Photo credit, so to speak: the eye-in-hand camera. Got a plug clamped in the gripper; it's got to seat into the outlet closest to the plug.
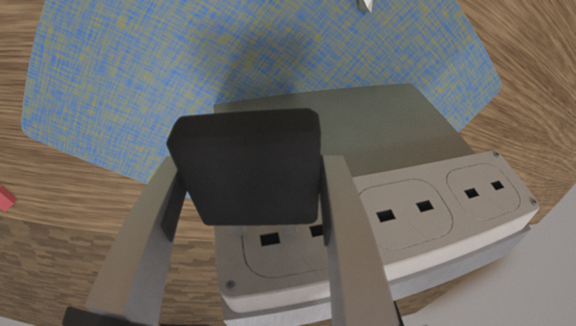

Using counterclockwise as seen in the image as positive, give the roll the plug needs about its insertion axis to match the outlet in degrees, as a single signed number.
11.1

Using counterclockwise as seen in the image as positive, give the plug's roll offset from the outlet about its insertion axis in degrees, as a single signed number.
-11.1

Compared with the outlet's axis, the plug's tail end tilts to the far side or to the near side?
Near side

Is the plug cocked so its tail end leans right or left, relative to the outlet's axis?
Left

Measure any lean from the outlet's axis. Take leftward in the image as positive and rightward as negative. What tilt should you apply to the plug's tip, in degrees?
1.9°

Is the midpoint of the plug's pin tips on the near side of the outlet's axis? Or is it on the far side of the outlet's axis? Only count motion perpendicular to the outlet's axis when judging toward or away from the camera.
Far side

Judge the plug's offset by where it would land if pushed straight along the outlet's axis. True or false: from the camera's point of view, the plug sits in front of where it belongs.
False

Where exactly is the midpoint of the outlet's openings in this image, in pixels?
[295, 234]

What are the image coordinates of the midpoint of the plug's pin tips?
[264, 232]

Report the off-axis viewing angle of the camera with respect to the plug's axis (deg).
31.4

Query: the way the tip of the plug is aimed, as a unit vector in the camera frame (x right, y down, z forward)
[0.06, 0.69, 0.72]

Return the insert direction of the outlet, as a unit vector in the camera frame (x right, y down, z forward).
[0.03, 0.72, 0.70]

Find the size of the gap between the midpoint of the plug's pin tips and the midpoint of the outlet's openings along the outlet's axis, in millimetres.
1.5

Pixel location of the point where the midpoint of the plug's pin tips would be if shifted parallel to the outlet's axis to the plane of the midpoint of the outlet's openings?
[264, 233]
